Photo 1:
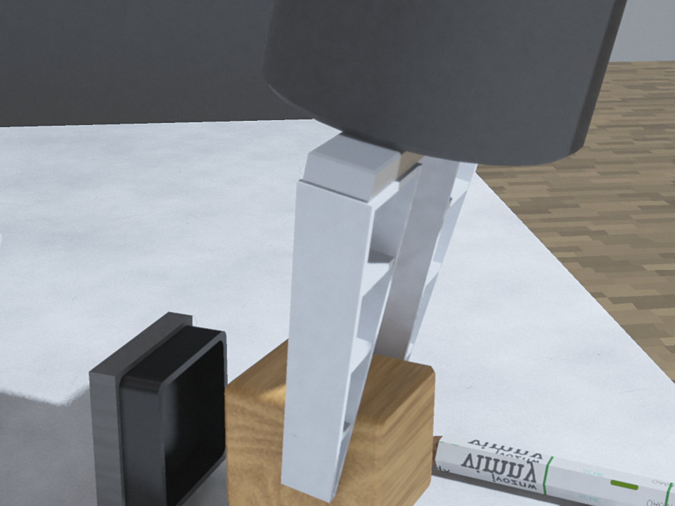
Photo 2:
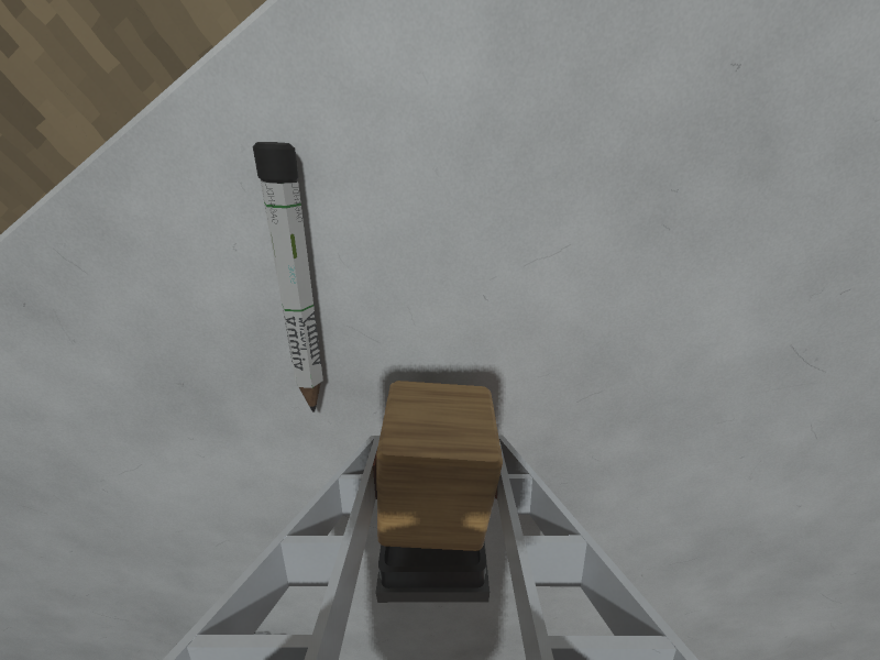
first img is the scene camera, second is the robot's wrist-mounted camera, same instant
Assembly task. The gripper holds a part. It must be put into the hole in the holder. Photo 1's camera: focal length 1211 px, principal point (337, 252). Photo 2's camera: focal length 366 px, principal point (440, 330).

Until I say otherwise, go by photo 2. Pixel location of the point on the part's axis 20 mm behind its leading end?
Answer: (435, 462)
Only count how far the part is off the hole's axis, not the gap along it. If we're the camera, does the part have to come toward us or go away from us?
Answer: away from us
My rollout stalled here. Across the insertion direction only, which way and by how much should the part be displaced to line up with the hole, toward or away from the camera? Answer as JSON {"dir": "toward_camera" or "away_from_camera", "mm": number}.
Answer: {"dir": "away_from_camera", "mm": 4}
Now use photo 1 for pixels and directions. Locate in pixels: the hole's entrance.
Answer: (196, 423)
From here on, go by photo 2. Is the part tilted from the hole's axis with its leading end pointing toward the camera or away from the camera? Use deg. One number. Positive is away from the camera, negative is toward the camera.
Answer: 0
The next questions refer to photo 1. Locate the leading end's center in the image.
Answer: (258, 419)
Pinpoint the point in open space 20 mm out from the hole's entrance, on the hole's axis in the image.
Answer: (270, 437)
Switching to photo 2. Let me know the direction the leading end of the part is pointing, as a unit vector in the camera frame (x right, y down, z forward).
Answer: [-0.08, 0.86, 0.50]
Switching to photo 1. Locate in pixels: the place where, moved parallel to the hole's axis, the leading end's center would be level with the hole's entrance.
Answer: (195, 407)
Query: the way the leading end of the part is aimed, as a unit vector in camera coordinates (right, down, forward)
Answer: [-0.90, -0.15, 0.41]
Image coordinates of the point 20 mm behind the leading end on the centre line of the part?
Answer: (332, 437)
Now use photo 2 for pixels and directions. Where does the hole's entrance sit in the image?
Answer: (433, 519)
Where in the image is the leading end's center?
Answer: (431, 501)
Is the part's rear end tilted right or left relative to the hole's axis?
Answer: Right
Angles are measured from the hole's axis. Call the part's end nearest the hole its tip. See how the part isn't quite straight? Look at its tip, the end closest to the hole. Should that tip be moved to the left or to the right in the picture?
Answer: Right
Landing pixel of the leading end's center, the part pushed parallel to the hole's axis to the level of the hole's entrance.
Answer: (433, 531)
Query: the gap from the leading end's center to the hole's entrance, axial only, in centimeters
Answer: 1.7 cm
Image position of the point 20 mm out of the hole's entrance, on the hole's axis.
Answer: (431, 485)
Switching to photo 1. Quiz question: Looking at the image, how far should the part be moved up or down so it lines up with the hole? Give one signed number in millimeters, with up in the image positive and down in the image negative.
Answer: -4 mm
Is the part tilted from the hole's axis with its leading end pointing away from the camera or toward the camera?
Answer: Away
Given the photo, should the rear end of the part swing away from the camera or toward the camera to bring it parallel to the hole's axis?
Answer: Away
